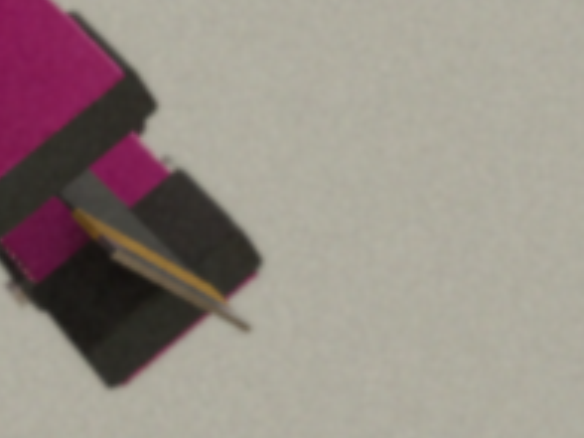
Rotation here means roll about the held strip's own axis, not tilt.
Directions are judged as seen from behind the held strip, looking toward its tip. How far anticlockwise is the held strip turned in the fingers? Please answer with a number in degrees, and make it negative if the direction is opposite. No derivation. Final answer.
-17
